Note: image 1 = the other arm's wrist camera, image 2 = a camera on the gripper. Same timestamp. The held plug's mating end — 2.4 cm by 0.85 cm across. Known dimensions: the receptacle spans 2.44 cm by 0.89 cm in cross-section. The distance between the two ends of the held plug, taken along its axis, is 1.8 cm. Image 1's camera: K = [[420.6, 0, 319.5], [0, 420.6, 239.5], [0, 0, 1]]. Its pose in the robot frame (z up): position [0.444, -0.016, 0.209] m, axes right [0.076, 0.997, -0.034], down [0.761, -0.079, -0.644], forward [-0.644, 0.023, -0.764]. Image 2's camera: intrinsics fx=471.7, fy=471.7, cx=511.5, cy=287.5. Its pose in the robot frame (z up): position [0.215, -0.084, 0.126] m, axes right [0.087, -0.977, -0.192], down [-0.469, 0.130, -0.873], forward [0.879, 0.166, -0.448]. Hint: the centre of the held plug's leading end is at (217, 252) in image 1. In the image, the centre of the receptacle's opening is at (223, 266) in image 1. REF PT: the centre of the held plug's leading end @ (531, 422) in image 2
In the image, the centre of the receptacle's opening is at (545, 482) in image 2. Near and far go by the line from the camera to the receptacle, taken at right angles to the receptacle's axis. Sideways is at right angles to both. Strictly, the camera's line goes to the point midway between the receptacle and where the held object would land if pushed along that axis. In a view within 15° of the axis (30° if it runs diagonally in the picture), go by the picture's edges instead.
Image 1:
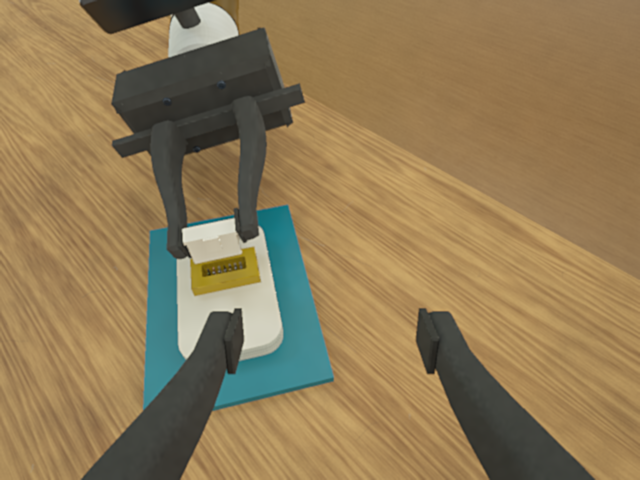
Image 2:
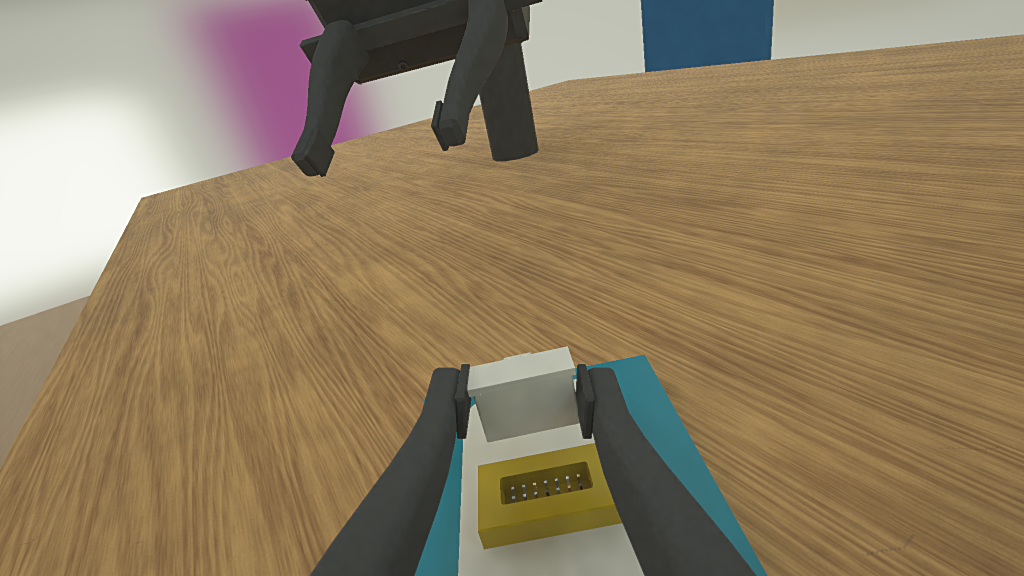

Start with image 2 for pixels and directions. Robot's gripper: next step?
Move the held plug 4.3 mm to the near side. Then guide it straight in.
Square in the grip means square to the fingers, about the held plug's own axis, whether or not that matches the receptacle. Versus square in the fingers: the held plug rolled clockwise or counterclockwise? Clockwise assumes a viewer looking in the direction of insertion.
Counterclockwise
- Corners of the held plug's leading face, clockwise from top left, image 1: (193, 251), (239, 241), (241, 254), (194, 264)
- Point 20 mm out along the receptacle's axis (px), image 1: (215, 243)
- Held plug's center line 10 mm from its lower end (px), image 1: (213, 240)
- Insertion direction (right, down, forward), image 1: [0.03, 0.64, 0.76]
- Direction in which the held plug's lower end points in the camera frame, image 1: [0.03, 0.64, 0.76]
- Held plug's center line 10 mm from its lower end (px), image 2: (524, 391)
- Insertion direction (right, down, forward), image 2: [0.19, 0.87, 0.45]
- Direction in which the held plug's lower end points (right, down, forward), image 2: [0.19, 0.87, 0.45]
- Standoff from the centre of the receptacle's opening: 17.5 mm
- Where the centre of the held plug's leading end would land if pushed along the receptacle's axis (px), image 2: (542, 469)
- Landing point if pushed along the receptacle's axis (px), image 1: (224, 272)
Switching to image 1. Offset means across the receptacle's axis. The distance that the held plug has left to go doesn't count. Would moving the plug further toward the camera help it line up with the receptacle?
No
